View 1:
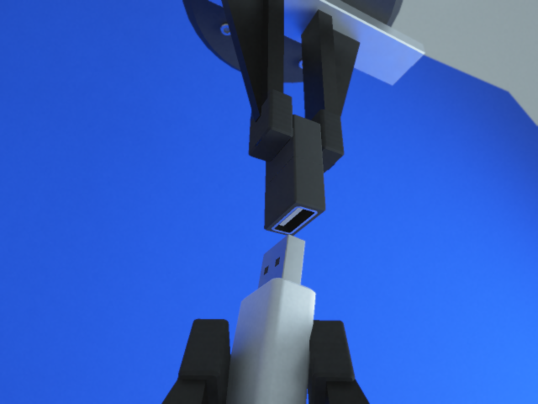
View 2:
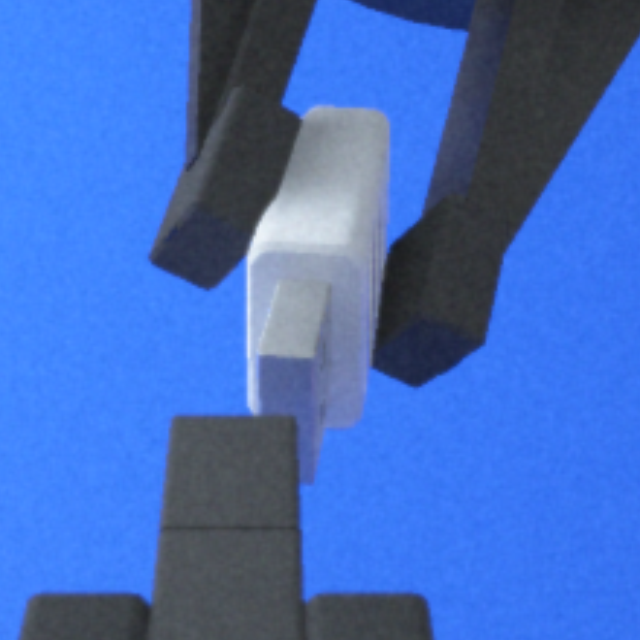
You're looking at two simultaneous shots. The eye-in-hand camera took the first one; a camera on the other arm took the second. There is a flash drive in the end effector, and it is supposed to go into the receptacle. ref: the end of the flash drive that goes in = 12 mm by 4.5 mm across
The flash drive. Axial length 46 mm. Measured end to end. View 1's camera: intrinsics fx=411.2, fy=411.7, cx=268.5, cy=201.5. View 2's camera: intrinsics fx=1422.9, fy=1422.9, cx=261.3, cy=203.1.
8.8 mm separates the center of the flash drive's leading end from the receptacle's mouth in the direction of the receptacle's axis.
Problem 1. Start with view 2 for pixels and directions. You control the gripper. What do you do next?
Tilt the flash drive's rear end 9° left, pivoting on its tip. Shift the flash drive 3.8 mm left and 1.7 mm farther from the camera. Then guide it straight in.
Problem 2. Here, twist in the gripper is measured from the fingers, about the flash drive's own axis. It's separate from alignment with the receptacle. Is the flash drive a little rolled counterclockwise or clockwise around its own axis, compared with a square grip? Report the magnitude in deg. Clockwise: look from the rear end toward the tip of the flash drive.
clockwise, 29°
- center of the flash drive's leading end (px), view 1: (283, 247)
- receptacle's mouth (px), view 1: (293, 220)
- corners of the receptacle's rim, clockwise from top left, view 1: (273, 228), (297, 207), (315, 212), (289, 233)
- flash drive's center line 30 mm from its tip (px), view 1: (263, 385)
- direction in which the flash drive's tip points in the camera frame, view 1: [0.14, -0.80, 0.59]
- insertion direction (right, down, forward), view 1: [0.02, -0.85, 0.52]
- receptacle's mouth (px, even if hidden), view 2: (234, 507)
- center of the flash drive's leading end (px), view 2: (285, 420)
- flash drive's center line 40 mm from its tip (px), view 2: (339, 202)
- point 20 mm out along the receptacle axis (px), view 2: (238, 364)
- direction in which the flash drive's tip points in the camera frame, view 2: [-0.15, 0.42, -0.90]
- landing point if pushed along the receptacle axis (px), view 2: (287, 488)
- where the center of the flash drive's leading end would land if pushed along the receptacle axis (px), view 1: (283, 214)
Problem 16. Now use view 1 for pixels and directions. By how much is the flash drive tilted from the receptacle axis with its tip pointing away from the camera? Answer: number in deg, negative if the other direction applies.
+5
